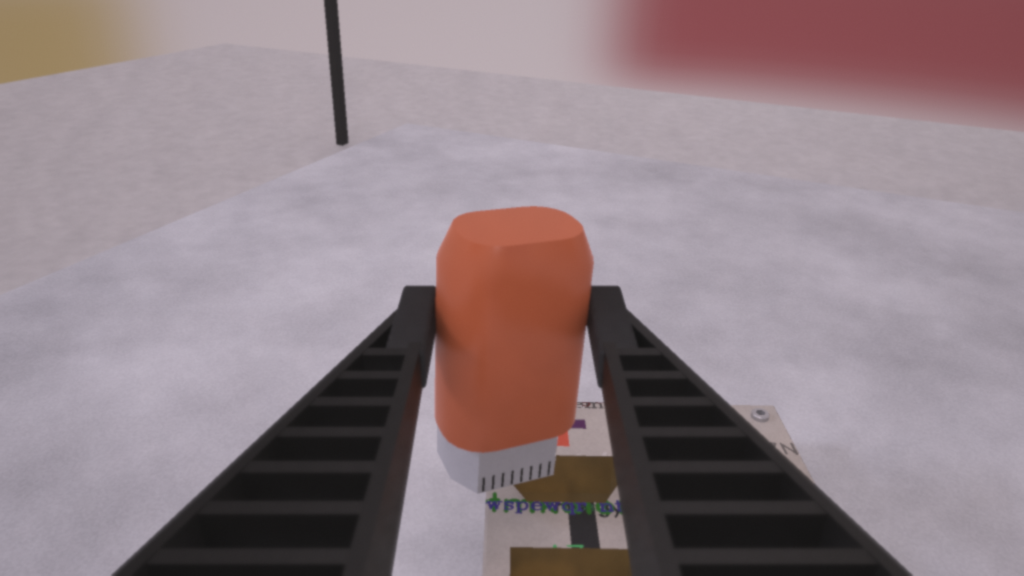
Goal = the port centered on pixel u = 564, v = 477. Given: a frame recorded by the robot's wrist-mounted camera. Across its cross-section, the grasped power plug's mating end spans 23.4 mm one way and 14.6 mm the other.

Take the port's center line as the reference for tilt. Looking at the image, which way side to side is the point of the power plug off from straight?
Left
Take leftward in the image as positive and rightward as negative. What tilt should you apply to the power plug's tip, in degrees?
-2°
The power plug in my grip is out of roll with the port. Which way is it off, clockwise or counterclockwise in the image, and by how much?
Counterclockwise, by 23°.
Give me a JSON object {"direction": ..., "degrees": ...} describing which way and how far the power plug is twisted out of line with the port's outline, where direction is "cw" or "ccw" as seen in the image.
{"direction": "ccw", "degrees": 23}
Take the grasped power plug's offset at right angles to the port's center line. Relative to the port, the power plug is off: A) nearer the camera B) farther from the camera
A
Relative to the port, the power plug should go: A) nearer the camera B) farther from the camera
B
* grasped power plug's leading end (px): (502, 461)
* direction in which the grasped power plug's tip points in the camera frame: [-0.06, 0.89, 0.45]
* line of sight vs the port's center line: 49°
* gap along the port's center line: 1.1 cm
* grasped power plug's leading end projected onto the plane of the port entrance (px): (501, 502)
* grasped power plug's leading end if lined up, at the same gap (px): (566, 438)
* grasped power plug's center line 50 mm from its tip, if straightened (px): (507, 237)
